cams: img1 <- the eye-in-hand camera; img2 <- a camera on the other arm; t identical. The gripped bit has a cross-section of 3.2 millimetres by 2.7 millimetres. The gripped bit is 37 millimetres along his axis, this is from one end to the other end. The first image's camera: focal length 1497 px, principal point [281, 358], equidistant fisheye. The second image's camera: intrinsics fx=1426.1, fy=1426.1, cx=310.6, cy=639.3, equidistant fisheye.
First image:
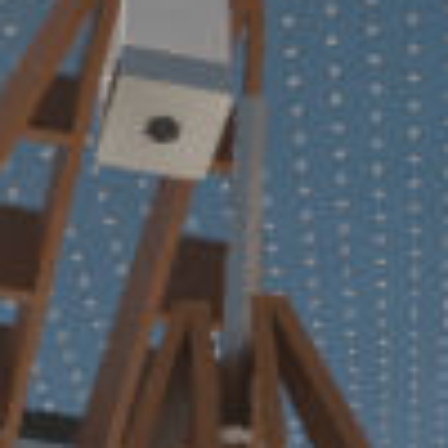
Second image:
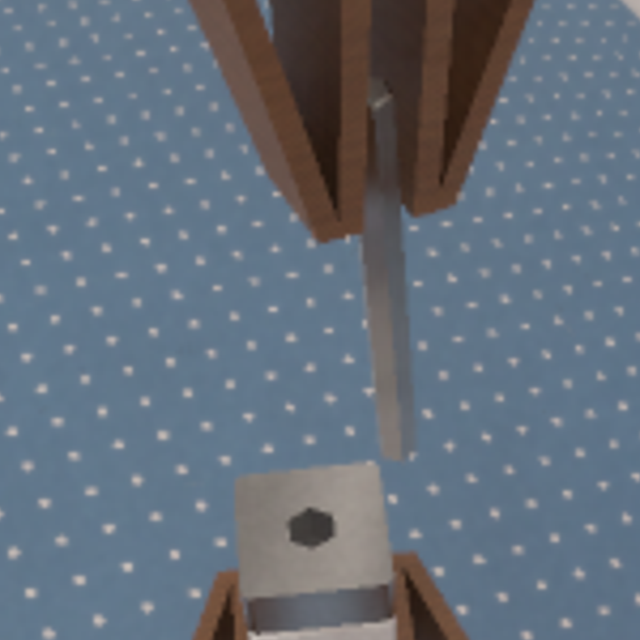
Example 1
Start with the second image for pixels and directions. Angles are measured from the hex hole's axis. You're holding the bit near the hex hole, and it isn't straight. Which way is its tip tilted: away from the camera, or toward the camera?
away
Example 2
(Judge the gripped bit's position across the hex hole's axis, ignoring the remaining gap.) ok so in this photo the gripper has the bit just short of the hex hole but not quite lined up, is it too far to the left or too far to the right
too far to the right
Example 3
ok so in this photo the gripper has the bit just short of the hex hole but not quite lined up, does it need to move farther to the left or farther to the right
farther to the left
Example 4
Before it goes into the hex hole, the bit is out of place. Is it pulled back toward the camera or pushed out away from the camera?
Pushed out
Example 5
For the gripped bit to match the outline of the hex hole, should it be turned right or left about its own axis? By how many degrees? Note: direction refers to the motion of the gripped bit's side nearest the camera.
Can't tell exactly from this view: somewhere between 13° left and 18° right. A closer look or another angle would help.
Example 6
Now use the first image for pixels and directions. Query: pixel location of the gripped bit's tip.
[251, 104]
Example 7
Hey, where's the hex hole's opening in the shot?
[162, 129]
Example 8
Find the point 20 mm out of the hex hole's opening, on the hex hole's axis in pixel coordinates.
[160, 277]
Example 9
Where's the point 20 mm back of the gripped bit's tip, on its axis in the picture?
[242, 268]
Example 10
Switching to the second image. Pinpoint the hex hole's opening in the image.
[311, 528]
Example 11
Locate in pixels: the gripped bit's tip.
[397, 447]
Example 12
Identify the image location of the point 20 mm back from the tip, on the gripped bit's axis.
[383, 281]
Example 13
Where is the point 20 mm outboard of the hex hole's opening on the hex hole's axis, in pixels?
[290, 340]
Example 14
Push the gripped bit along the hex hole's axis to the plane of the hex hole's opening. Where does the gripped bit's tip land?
[397, 456]
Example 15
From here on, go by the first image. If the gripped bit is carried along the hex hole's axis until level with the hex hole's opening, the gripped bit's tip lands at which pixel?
[251, 96]
